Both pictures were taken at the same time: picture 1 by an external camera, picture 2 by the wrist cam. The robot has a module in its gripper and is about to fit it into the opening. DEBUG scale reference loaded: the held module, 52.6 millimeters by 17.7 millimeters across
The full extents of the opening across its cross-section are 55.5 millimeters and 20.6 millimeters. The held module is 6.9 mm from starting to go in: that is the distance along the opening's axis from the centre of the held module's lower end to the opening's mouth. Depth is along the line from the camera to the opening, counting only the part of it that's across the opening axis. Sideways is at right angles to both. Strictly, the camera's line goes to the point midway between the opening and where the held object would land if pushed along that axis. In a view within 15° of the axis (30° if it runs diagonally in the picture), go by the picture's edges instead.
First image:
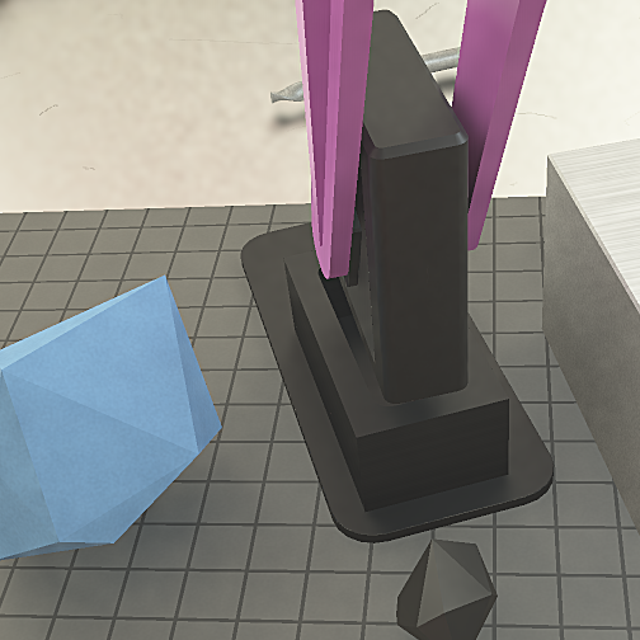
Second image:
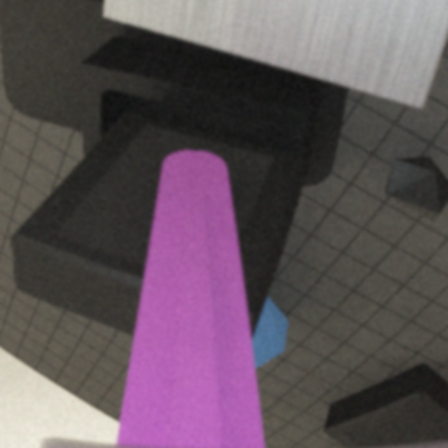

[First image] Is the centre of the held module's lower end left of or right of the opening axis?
right
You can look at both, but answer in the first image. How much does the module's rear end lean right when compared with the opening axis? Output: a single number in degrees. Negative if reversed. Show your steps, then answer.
Leading end at [396, 323]
50 mm back along its center line: [385, 119]
If it were straight, that would be at [380, 116]
The difference has a component of 5.0 px right
At about 5.29 px/mm, that's 5.0 / 5.29 = 0.9 mm
Its rear end leans asin(0.9 / 50) = 1° that way, so its leading end points left
Final answer: 1
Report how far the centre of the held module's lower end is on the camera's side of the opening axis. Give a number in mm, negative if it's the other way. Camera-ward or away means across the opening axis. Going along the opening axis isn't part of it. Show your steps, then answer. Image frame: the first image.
The first image: leading end at [396, 323], opening at [386, 322]
The second image: leading end at [210, 158], opening at [186, 138]
Let g be the gap along the axis, d the offset away from the first image's camera, and s the offset to the right in the first image
s ≈ 2.2 mm
In the first image it looks -0.4 mm out along the axis: 0.78 g + 0.62 d = -0.4
In the second image it looks 8.6 mm across the axis (right is positive): -0.98 d - 0.22 s = 8.6
Solving: g = 6.9 mm, d = -9.3 mm
Final answer: 9.3
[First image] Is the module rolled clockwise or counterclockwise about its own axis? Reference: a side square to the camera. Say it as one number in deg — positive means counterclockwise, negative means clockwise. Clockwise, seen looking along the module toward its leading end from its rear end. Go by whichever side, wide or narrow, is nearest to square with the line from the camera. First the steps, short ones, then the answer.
Across its leading end, its midline runs from [363, 329] to [429, 316]
Square to the camera, that would run from [362, 325] to [430, 321]
So it's rolled about 13° counterclockwise
Final answer: 13
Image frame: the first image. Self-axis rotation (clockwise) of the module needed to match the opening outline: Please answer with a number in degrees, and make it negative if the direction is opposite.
-2
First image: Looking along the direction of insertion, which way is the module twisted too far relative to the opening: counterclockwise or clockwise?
clockwise
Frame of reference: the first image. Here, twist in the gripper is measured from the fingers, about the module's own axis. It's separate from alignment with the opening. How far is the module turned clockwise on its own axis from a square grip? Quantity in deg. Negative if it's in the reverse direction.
2
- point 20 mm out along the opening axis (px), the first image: [380, 250]
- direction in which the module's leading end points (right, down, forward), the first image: [0.08, 0.70, 0.71]
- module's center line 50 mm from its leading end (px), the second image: [139, 277]
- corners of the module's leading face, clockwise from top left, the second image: [128, 113], [304, 158], [293, 203], [125, 157]
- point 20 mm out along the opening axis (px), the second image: [159, 175]
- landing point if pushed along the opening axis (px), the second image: [218, 146]
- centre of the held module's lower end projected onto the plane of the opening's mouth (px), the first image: [398, 347]
